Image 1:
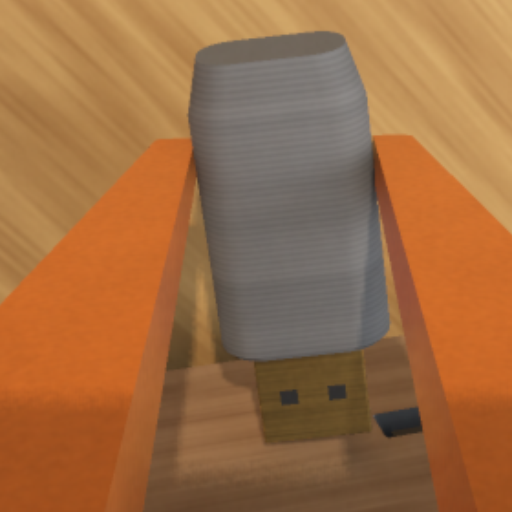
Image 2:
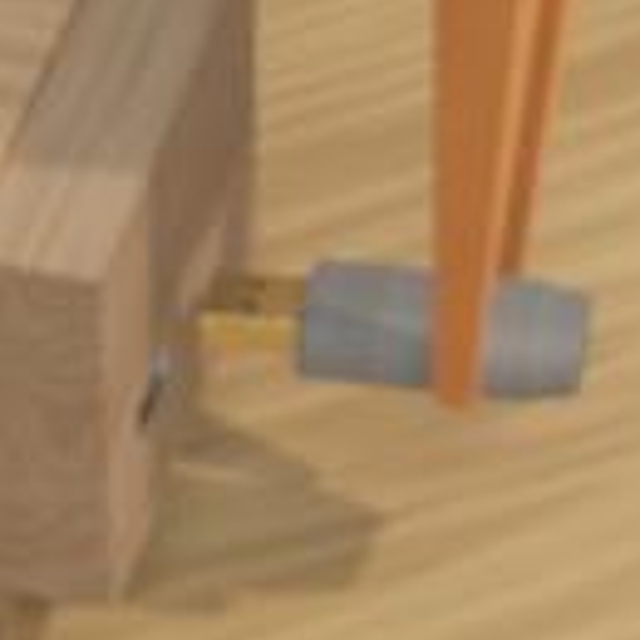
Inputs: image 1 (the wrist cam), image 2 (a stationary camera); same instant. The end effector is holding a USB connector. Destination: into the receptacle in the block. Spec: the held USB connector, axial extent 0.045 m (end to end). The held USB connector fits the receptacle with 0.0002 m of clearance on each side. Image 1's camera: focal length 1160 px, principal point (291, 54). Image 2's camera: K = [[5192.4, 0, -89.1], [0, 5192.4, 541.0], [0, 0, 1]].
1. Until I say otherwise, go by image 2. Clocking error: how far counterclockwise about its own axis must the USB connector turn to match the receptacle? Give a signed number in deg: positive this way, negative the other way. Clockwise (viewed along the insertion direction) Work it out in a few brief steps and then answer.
Across its tip, its midline runs from (205, 323) to (206, 290)
Matched to the receptacle, that would run from (206, 320) to (205, 293)
So it's rolled about 14° clockwise
Final answer: +14
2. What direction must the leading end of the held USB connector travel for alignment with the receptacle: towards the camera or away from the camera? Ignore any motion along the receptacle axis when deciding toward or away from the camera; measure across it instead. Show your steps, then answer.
Image 2: tip at (206, 306), receptacle at (152, 393)
Image 1: tip at (318, 426), receptacle at (429, 417)
Let g be the gap along the axis, d the offset away from image 2's camera, and s the offset downward in image 2
s ≈ -11.2 mm
In image 2 it looks 4.4 mm out along the axis: 0.98 g + 0.22 d = 4.4
In image 1 it looks -12.4 mm across the axis (right is positive): -0.93 d + 0.38 s = -12.4
Solving: g = 2.5 mm, d = 8.8 mm
Final answer: towards
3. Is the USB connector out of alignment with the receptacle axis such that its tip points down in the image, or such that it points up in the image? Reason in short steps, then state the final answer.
Tip at (206, 306)
30 mm back along its center line: (457, 332)
If it were straight, that would be at (452, 351)
The difference has a component of 19.4 px up in the image
At about 8.52 px/mm, that's 19.4 / 8.52 = 2.3 mm
Its tail end leans asin(2.3 / 30) = 4° that way, so its tip points down in the image
Final answer: down
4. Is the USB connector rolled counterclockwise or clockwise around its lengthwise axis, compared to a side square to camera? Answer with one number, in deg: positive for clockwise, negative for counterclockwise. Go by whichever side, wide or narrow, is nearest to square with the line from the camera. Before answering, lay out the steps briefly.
Across its tip, its midline runs from (205, 323) to (206, 290)
Square to the camera, that would run from (204, 325) to (208, 288)
So it's rolled about 29° counterclockwise
Final answer: -29
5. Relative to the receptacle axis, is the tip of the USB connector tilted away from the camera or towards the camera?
towards
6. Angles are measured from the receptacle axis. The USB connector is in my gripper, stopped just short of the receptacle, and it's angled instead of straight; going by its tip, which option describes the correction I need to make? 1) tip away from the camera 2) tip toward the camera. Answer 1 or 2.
1
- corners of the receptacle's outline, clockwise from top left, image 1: (372, 414), (469, 398), (486, 420), (386, 438)
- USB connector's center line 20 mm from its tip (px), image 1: (298, 268)
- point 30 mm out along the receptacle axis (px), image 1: (434, 180)
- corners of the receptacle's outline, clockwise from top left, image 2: (166, 343), (167, 373), (137, 444), (136, 414)
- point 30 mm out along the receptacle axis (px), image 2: (400, 439)
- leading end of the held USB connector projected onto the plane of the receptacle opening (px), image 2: (185, 303)
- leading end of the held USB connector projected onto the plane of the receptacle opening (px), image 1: (318, 446)
